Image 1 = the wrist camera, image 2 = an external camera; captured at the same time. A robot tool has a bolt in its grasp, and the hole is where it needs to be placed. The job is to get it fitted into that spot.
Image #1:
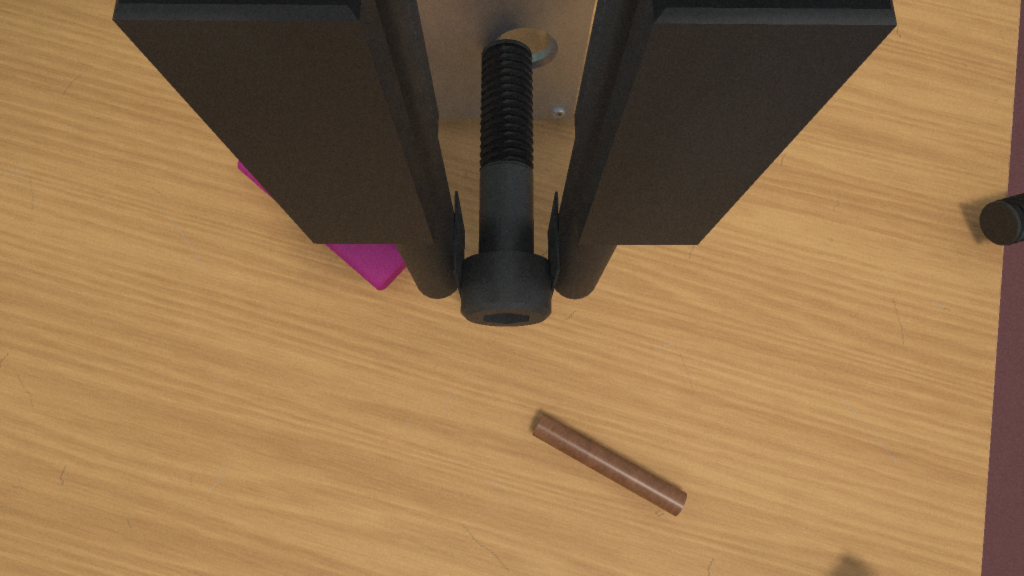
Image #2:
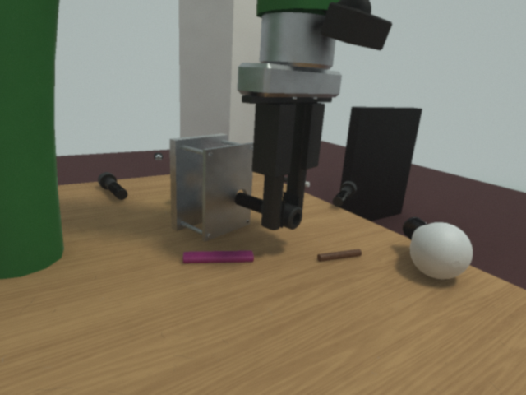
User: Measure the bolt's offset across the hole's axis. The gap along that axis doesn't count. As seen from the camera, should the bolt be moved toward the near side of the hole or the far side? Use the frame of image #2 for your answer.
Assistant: far
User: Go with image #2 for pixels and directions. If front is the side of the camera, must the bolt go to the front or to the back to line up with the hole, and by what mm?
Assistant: To the back, 5.1 mm.
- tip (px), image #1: (506, 54)
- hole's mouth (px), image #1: (525, 49)
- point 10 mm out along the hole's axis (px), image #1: (525, 78)
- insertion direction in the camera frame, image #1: [0.00, -0.96, 0.26]
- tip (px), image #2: (238, 198)
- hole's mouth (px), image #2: (241, 197)
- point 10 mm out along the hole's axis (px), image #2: (247, 199)
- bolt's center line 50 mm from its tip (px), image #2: (271, 210)
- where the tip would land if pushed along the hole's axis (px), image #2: (237, 198)
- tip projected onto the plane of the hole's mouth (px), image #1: (506, 49)
